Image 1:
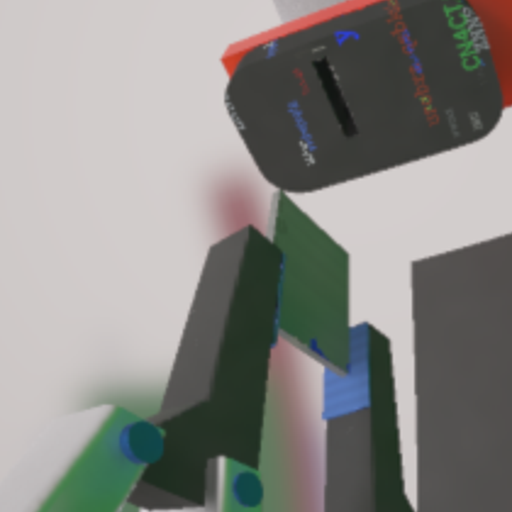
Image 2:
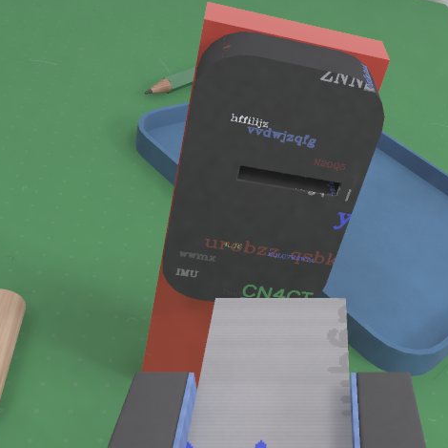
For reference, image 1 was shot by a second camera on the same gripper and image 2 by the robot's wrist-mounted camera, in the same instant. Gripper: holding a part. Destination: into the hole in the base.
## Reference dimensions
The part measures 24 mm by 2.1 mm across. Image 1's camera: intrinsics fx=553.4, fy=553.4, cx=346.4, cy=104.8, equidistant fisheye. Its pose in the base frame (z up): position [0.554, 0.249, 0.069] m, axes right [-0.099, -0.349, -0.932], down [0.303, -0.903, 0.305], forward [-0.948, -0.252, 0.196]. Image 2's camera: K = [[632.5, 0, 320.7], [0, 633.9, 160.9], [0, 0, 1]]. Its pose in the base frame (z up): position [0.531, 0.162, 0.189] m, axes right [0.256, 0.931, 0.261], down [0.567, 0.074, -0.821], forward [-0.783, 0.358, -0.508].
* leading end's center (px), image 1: [312, 224]
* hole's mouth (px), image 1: [336, 99]
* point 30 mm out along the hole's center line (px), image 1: [330, 157]
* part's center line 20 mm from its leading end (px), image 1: [308, 297]
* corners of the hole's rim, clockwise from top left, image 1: [312, 62], [326, 57], [359, 134], [346, 138]
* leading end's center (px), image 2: [280, 301]
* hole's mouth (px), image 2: [289, 181]
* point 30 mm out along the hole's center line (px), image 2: [295, 262]
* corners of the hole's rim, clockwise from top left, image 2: [240, 166], [340, 183], [336, 196], [237, 179]
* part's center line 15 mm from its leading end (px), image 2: [275, 366]
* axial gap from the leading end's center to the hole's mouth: 47.1 mm
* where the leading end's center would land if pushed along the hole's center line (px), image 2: [274, 162]
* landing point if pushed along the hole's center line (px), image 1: [327, 119]
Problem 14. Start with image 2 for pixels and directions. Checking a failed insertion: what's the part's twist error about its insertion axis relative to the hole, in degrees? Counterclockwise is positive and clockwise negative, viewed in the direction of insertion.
15°
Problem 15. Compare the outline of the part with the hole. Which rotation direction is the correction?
Clockwise
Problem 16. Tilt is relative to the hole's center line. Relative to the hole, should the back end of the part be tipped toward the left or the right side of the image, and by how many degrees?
Toward the right side, 5 degrees
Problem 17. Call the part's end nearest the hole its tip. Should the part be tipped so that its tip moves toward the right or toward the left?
Its tip should move toward the left.
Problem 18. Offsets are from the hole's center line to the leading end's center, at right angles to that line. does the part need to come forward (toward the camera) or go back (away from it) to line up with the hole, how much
back, 6.1 mm
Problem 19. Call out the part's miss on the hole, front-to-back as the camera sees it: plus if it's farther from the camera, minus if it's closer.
-6.1 mm
